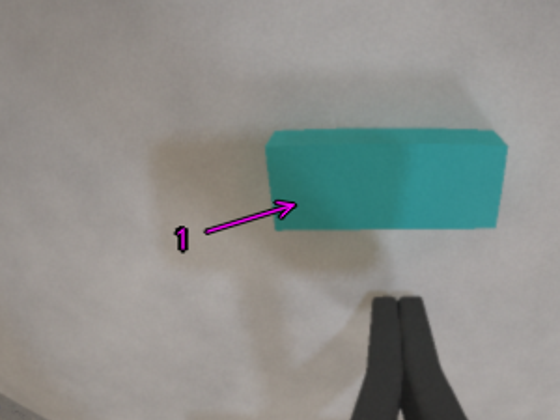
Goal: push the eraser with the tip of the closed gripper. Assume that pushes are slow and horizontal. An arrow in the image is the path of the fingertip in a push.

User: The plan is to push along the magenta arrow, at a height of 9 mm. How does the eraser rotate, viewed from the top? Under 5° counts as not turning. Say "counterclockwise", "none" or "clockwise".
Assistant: none
